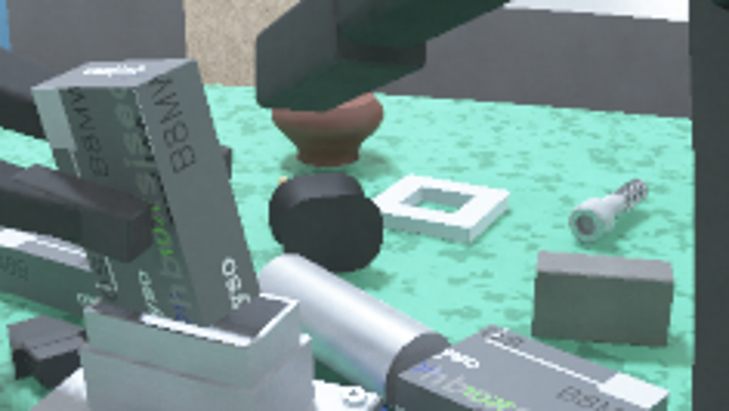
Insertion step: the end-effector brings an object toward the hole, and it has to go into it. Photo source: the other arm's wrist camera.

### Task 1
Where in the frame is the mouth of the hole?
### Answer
(189, 305)
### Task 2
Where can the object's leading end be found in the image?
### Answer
(178, 298)
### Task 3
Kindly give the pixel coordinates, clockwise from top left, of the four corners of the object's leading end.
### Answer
(102, 303), (154, 272), (261, 293), (206, 329)
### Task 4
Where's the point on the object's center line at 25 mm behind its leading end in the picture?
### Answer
(149, 205)
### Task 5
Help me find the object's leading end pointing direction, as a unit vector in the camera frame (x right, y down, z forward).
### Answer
[0.24, 0.88, 0.40]
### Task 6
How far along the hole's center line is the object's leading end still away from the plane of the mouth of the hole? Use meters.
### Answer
0.0044 m
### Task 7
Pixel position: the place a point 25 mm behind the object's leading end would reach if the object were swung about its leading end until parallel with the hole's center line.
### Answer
(168, 205)
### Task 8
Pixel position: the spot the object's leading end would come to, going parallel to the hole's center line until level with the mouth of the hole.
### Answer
(180, 314)
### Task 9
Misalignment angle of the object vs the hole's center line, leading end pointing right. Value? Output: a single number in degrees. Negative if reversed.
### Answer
+10
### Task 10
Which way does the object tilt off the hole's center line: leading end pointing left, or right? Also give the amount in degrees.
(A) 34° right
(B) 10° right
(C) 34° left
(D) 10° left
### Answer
B
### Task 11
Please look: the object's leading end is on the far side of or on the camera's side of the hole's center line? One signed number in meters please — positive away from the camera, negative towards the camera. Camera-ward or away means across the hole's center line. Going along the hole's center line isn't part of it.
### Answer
-0.0039
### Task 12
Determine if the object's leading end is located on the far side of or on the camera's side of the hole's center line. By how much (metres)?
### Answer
0.0039 m to the camera's side
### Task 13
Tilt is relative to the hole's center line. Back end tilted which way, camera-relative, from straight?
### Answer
Away from the camera.
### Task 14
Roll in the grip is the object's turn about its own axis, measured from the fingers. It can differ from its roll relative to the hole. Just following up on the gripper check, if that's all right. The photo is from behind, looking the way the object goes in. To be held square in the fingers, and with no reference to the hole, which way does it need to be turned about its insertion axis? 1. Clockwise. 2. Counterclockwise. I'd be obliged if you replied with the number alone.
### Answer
2
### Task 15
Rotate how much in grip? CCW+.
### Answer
+18°
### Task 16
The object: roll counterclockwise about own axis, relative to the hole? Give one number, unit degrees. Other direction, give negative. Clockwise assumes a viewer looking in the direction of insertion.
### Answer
-15
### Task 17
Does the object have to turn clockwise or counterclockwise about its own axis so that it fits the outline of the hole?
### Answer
Counterclockwise
